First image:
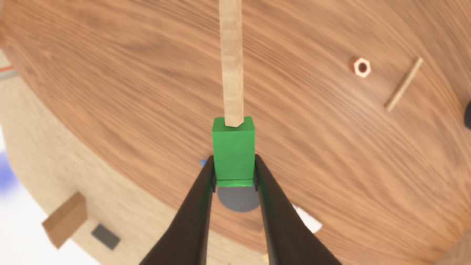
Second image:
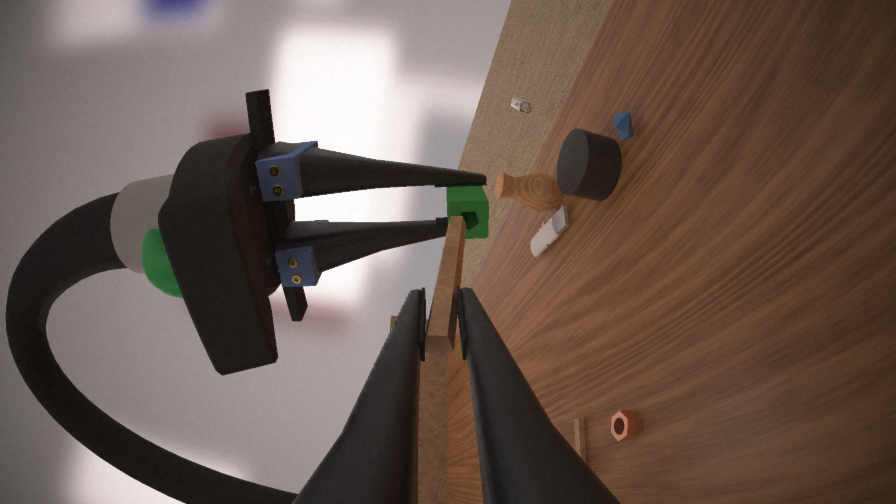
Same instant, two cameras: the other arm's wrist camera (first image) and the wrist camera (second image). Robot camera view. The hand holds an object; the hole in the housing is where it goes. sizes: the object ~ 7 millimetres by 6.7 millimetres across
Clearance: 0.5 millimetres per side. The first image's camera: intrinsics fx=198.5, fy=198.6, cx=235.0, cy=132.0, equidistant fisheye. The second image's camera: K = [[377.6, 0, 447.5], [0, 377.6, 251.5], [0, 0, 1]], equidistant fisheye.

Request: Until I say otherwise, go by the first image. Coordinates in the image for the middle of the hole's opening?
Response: (233, 123)
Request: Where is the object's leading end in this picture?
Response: (233, 122)
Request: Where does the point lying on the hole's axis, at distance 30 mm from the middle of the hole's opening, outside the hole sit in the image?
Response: (231, 45)
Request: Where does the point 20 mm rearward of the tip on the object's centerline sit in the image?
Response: (231, 68)
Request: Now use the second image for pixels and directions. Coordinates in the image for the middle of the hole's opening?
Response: (468, 220)
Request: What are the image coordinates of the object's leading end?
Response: (457, 223)
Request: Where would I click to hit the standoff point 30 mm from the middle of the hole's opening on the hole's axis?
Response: (477, 255)
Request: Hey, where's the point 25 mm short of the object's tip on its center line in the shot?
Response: (452, 252)
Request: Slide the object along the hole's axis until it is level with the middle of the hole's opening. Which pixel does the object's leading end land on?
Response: (456, 220)
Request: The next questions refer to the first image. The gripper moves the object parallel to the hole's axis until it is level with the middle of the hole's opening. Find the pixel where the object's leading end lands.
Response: (233, 128)
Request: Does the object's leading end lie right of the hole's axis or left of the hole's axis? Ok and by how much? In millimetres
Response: 0.1 mm right
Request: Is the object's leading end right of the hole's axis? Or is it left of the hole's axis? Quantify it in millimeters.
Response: 0.1 mm right
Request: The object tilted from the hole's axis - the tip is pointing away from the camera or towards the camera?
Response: Away
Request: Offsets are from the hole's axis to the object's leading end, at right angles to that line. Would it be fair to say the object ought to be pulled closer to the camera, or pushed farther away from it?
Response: pushed
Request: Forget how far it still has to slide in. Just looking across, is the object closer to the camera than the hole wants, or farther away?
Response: closer
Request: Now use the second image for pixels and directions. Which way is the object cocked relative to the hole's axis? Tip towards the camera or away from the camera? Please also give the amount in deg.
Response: 2° away
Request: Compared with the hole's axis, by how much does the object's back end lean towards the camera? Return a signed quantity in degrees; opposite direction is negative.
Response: 2
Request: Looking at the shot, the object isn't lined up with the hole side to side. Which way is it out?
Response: Left
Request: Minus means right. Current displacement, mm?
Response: 4.7 mm
